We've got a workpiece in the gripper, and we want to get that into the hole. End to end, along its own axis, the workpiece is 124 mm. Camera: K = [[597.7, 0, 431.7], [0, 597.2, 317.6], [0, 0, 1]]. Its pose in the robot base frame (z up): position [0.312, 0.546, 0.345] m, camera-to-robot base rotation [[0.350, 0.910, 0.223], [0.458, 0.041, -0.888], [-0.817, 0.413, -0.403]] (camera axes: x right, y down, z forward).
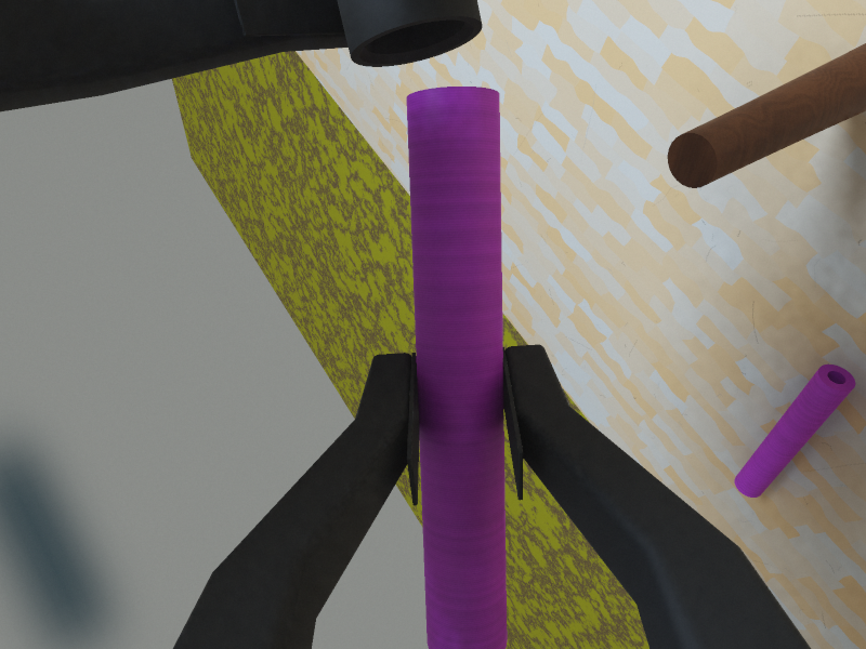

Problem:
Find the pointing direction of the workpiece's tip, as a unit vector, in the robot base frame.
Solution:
[-0.94, 0.09, -0.32]
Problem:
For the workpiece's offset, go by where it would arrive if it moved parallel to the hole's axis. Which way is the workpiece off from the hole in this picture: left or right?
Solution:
right
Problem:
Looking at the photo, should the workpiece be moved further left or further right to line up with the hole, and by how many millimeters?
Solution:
Further left, 4.9 mm
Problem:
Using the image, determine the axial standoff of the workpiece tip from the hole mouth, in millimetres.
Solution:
11.6
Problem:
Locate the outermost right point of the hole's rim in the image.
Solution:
[466, 30]
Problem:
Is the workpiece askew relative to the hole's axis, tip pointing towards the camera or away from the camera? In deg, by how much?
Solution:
1° away
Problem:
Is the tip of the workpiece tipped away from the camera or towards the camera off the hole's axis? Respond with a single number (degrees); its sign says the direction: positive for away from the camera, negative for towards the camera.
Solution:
1
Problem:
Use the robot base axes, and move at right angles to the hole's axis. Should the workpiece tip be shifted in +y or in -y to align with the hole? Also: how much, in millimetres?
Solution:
2.3 mm -y
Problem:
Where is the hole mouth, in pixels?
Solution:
[416, 43]
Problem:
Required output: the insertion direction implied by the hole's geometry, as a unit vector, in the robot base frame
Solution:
[-0.99, 0.00, -0.15]
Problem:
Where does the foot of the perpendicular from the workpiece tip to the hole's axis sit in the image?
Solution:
[429, 102]
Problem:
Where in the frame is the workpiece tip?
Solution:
[452, 96]
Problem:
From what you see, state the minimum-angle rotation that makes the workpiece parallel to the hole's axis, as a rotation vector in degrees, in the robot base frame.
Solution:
[-1, 10, 5]
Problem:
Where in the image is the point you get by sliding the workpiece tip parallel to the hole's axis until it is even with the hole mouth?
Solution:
[440, 38]
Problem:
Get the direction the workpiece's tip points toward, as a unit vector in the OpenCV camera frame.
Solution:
[-0.03, -0.99, -0.16]
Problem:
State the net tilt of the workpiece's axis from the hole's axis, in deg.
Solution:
11
